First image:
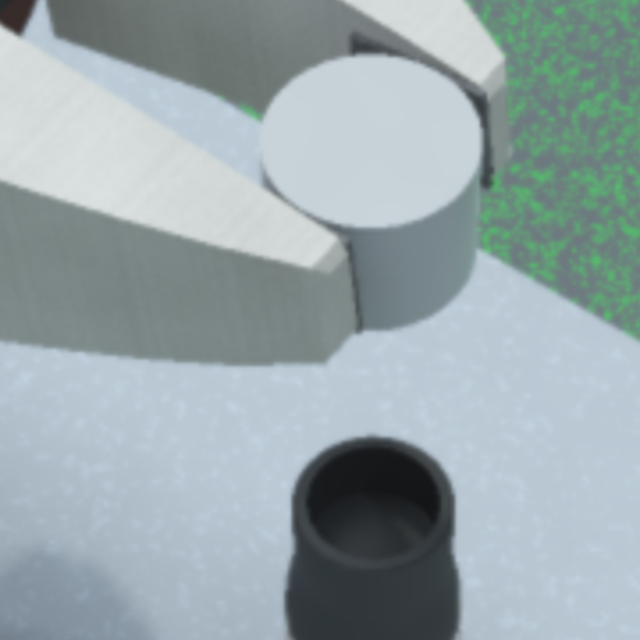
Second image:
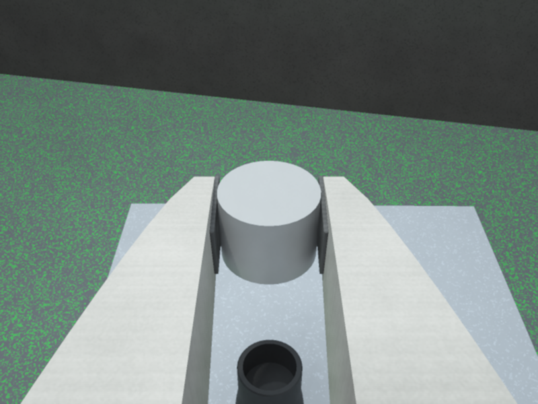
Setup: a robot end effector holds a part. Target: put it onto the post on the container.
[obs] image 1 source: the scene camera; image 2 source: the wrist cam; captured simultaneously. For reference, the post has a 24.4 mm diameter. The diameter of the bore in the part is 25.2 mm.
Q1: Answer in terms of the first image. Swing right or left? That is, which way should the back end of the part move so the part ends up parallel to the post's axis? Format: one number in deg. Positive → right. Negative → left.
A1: 0

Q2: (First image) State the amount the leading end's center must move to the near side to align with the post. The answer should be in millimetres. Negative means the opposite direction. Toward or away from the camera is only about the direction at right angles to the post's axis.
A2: 1

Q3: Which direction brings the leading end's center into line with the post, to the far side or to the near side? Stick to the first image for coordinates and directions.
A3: Near side
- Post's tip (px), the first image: (373, 502)
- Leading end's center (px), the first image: (370, 246)
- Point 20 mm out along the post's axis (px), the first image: (373, 426)
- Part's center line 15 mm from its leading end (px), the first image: (370, 175)
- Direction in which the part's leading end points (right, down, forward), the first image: [0.03, 0.55, 0.83]
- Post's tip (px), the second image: (269, 366)
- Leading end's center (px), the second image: (268, 249)
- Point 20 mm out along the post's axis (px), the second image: (269, 332)
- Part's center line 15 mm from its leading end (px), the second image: (269, 211)
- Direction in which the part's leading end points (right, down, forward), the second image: [0.00, 0.77, 0.64]
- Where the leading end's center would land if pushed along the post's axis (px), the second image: (268, 368)
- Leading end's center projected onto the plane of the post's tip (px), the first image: (370, 498)
